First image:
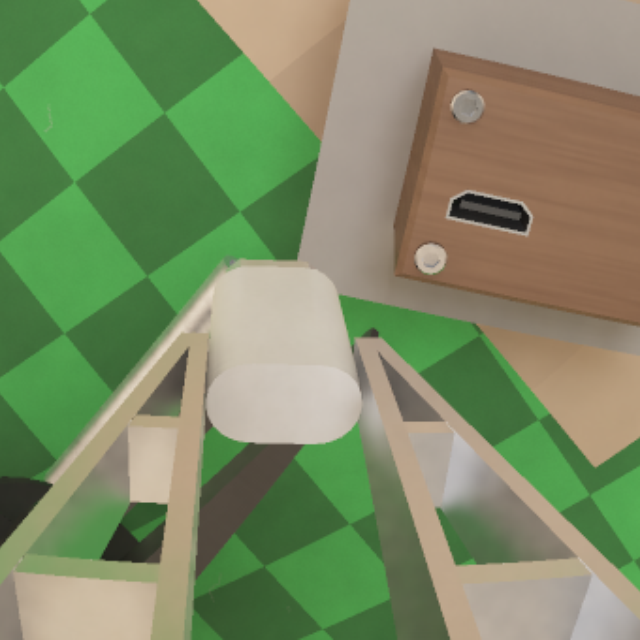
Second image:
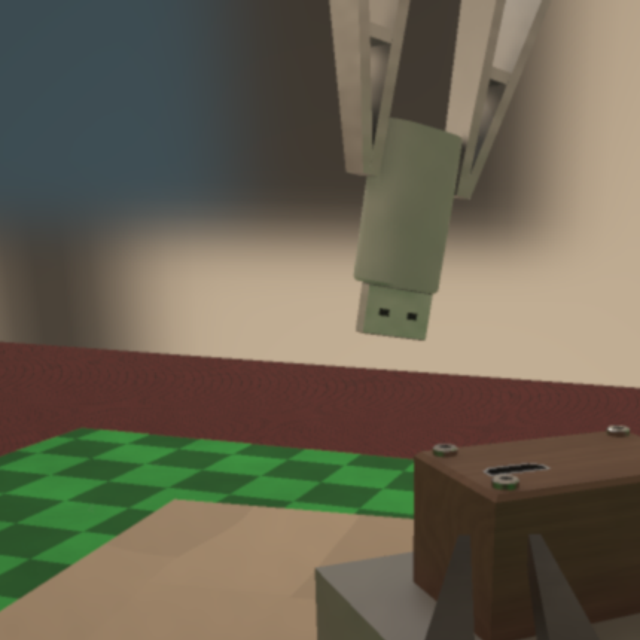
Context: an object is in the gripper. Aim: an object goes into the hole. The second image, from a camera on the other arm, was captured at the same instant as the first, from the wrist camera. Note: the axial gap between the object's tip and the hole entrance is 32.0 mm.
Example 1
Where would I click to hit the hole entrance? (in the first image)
(491, 211)
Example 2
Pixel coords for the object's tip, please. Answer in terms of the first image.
(273, 274)
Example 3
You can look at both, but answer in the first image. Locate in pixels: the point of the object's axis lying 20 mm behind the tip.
(278, 335)
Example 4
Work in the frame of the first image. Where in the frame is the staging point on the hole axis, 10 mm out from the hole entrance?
(497, 228)
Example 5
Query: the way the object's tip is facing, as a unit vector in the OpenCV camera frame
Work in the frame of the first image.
[0.00, -0.27, 0.96]
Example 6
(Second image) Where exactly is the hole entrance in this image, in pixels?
(514, 469)
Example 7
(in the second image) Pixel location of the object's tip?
(388, 335)
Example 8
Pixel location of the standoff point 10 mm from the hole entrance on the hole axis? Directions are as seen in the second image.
(516, 425)
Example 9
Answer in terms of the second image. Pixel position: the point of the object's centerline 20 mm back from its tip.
(405, 226)
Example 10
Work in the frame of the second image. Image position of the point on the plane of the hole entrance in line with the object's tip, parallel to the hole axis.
(388, 497)
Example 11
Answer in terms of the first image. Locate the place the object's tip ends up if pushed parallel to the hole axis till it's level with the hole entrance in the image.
(296, 211)
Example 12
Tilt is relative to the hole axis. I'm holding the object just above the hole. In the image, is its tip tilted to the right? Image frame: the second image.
No
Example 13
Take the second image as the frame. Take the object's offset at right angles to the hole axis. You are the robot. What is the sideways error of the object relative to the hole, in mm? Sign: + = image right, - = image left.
-26.5 mm
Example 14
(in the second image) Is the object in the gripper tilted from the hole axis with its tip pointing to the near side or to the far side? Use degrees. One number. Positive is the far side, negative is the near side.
-5
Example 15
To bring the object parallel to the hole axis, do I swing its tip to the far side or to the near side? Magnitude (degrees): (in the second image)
5° to the far side
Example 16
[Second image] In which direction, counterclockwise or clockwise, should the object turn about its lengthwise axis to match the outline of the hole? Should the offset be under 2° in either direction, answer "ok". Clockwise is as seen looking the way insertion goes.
Clockwise
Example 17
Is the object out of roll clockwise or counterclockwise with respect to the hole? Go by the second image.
Counterclockwise
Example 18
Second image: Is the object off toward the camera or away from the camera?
toward the camera
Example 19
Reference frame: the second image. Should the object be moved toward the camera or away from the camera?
away from the camera
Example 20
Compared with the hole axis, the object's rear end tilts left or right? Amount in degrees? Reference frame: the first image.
9° right
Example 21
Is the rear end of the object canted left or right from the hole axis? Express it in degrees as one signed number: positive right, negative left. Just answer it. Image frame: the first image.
+9
